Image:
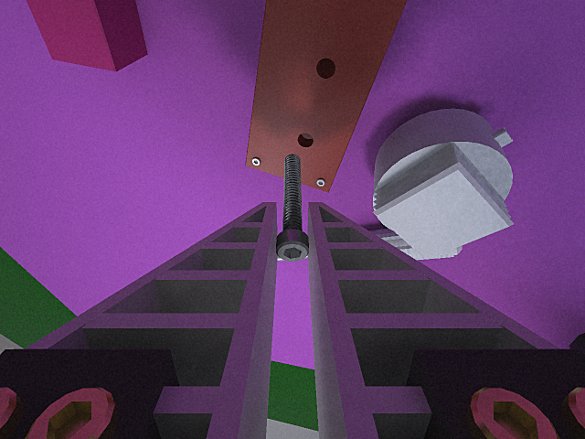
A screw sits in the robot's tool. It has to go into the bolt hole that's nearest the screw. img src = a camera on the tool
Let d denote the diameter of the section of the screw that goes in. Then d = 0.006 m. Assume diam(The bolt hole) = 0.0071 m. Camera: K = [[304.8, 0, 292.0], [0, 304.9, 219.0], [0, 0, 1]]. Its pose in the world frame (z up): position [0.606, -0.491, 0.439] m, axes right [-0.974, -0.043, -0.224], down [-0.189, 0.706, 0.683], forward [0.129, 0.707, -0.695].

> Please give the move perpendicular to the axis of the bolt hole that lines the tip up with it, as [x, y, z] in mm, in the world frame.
[-0.4, 5.8, 0.0]
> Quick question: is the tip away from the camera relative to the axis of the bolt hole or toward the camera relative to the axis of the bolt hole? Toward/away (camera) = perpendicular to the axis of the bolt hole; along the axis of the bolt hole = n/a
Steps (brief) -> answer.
Tip at (292,160), bolt hole at (305,140)
Gap along the axis ≈ 24.9 mm
Pushed straight in, it lands at (305,128)
Its miss has a component of 11.2 px toward the camera
Scale that way ≈ 2.06 px/mm
Offset = 11.2 / 2.06 = 5.4 mm
Answer: Toward
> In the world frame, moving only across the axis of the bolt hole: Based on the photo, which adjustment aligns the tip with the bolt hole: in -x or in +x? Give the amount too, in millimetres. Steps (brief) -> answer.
Move right ≈ 1.9 mm, along [-0.96, 0.27, 0.00]
Move away from the camera ≈ 5.5 mm, along [0.27, 0.96, 0.00]
x: 1.9 × -0.96 + 5.5 × 0.27 = -0.3 mm
Answer: 0.3 mm -x
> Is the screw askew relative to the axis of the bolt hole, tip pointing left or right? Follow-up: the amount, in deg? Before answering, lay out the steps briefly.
Tip at (292,160)
30 mm back along its center line: (292,219)
If it were straight, that would be at (270,214)
The difference has a component of 22.4 px right
At about 3.29 px/mm, that's 22.4 / 3.29 = 6.8 mm
Its back end leans asin(6.8 / 30) = 13° that way, so its tip points left
Answer: 13° left
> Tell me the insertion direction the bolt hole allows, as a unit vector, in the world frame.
[0.00, 0.00, -1.00]
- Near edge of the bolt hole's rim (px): (308,133)
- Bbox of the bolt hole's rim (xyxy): [297, 133, 313, 147]
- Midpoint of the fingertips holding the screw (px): (292,228)
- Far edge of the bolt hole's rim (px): (302,146)
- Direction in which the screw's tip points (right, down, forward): [0.00, -0.73, 0.68]
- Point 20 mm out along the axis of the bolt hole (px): (295,165)
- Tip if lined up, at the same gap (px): (292,172)
